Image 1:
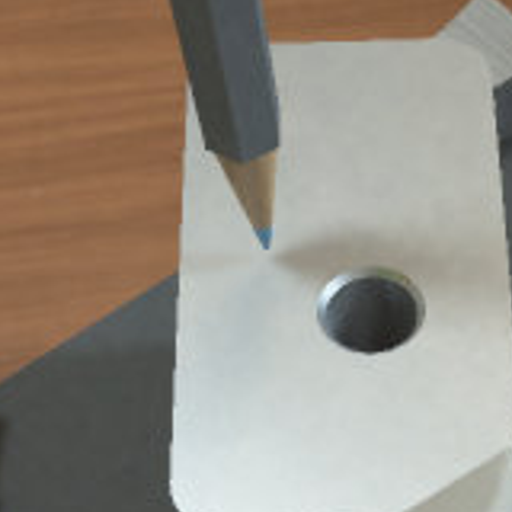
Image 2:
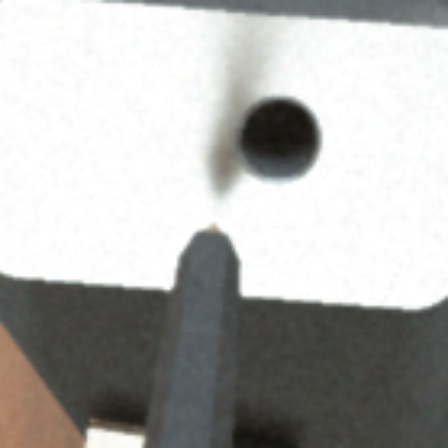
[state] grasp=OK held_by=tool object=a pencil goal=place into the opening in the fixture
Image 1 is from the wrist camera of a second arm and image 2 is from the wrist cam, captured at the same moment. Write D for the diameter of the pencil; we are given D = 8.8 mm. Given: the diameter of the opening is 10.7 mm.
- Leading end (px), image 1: (266, 246)
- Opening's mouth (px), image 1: (371, 309)
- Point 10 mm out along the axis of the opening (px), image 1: (365, 251)
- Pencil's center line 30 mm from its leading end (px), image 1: (223, 33)
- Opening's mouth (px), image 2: (279, 141)
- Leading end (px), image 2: (214, 224)
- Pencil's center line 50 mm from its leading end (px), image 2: (200, 337)
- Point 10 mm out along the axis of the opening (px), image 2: (279, 157)
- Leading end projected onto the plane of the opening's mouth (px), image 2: (214, 220)
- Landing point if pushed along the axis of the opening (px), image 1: (268, 257)
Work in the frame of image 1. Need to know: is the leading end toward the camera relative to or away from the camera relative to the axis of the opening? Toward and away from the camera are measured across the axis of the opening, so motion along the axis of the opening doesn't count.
Away
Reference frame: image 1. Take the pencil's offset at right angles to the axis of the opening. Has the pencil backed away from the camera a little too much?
Yes
